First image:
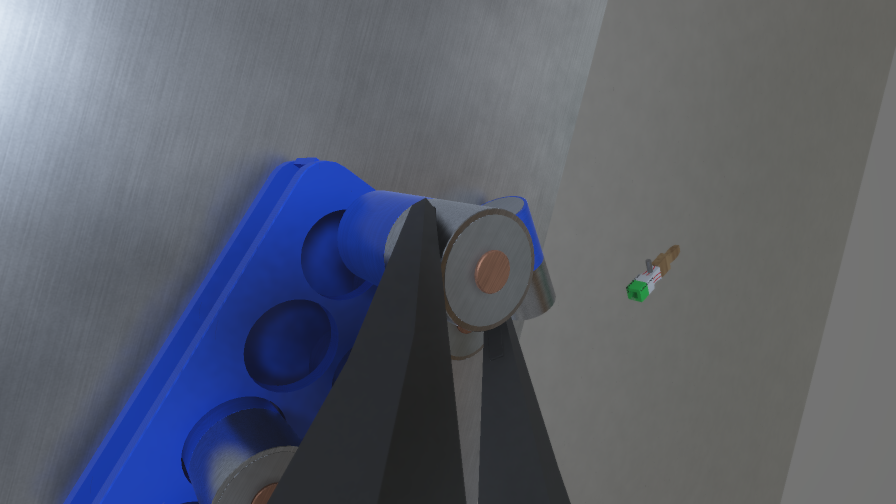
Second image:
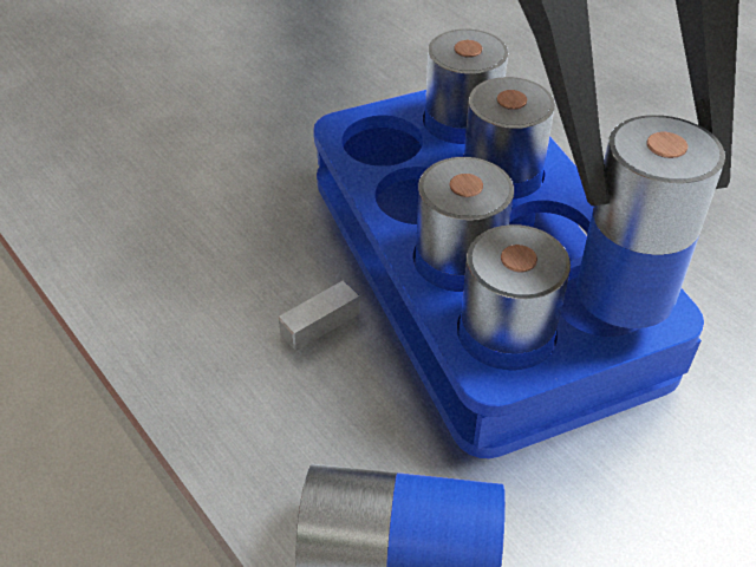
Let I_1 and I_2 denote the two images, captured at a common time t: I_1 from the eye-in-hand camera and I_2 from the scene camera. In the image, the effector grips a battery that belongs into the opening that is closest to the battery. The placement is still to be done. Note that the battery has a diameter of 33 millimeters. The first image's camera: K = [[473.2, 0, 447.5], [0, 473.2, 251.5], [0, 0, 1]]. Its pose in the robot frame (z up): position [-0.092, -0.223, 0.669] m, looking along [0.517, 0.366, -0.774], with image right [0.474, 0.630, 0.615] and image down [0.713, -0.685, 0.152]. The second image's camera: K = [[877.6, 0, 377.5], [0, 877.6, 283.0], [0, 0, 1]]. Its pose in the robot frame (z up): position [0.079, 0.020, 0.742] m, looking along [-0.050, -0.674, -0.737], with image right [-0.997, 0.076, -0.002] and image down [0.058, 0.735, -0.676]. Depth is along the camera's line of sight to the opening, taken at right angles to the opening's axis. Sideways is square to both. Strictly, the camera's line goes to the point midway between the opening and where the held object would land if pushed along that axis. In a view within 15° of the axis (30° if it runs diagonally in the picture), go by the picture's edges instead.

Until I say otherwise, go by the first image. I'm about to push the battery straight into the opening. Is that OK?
Not yet. Shift the battery 10 mm toward the bottom of the picture and 3 mm to the near side. Then guide it straight in.
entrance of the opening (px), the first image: (345, 255)
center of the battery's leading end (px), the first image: (379, 236)
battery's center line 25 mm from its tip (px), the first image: (416, 247)
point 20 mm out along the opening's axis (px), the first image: (371, 264)
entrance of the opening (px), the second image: (601, 298)
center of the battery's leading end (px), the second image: (625, 293)
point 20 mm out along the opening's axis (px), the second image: (612, 260)
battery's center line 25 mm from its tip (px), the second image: (640, 238)
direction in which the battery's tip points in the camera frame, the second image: [0.00, 0.70, 0.71]
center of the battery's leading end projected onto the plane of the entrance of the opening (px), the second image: (616, 320)
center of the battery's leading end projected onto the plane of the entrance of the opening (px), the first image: (360, 231)
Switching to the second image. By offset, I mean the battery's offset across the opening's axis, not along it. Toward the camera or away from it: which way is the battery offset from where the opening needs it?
Toward
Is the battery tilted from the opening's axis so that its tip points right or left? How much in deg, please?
right, 1°
